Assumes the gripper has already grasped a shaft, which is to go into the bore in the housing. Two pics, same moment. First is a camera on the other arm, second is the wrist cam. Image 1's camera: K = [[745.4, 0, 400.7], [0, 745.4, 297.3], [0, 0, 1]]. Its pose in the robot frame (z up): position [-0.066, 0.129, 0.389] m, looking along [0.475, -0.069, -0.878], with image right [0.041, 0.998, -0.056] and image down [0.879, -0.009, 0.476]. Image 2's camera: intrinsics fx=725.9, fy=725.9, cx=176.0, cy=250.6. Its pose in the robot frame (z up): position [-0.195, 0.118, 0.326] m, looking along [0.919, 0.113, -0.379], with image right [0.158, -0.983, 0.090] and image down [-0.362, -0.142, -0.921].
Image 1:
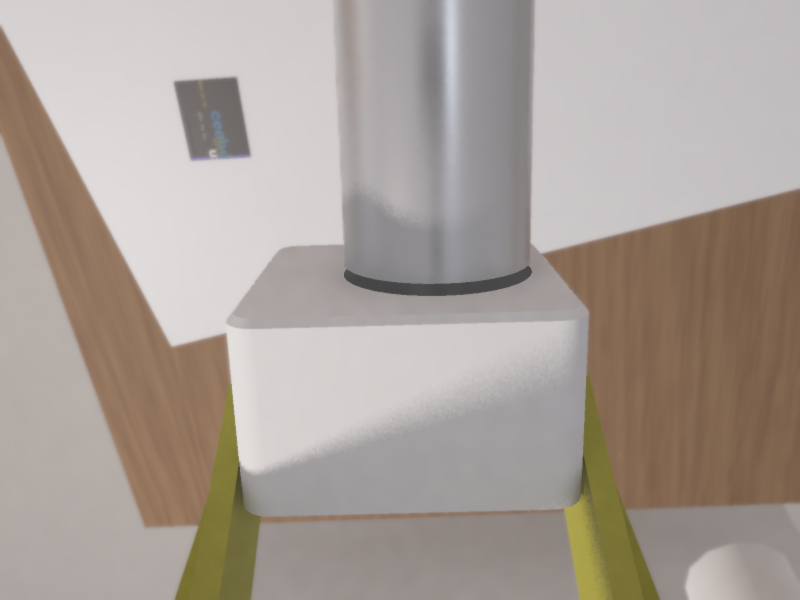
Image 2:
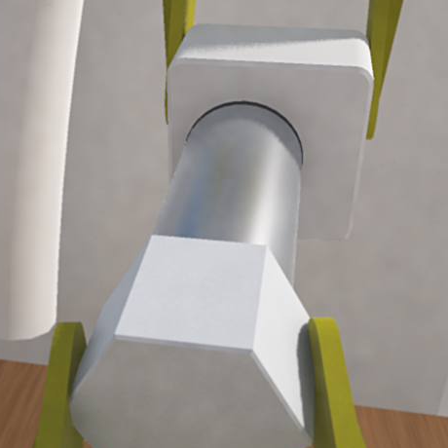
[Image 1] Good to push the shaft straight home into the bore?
Yes. It's lined up and straight, so push it straight in.

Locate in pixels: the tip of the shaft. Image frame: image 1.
(436, 259)

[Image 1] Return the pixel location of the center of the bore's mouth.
(437, 270)

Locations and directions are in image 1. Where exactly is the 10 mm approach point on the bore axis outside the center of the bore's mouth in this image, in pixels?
(436, 209)

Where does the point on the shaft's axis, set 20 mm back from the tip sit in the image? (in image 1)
(434, 134)

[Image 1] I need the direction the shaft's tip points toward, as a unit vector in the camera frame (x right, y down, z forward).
[0.03, 0.96, 0.28]

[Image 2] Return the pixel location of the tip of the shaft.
(242, 160)

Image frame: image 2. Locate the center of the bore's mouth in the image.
(242, 157)

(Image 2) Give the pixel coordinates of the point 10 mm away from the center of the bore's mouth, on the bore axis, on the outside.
(238, 175)

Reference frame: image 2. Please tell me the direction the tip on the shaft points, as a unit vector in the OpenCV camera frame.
[0.17, -0.55, 0.82]

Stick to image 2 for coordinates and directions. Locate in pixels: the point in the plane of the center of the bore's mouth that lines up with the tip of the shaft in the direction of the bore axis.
(243, 157)

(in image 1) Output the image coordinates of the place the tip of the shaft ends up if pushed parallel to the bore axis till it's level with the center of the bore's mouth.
(436, 270)
